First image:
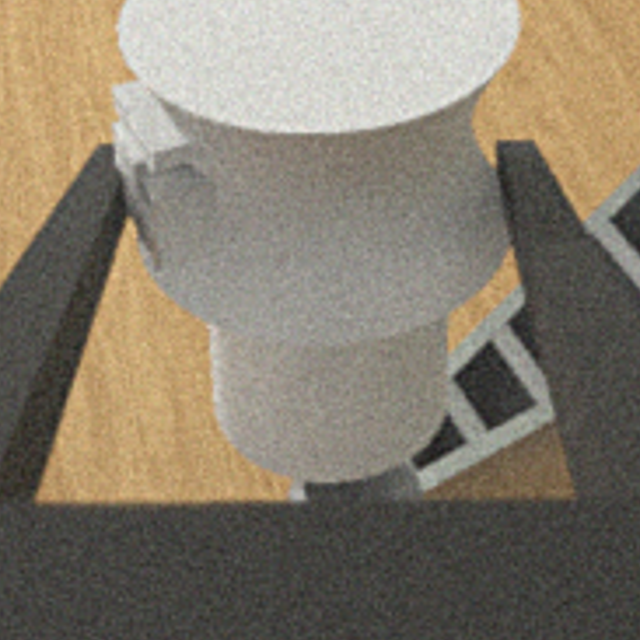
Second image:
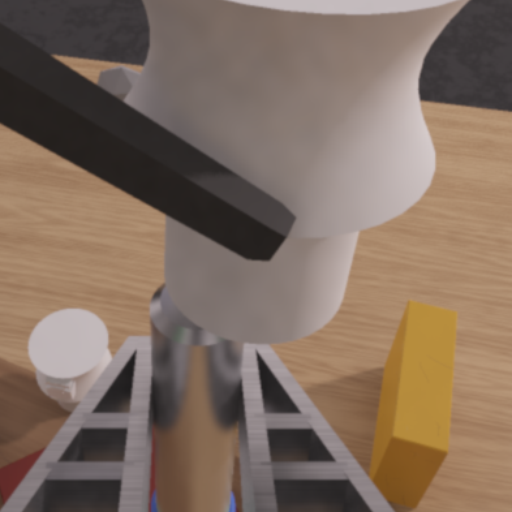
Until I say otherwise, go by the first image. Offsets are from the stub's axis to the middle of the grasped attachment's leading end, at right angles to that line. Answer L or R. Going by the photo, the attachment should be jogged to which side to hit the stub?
R

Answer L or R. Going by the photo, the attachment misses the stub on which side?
L

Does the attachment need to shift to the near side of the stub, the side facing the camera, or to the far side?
near
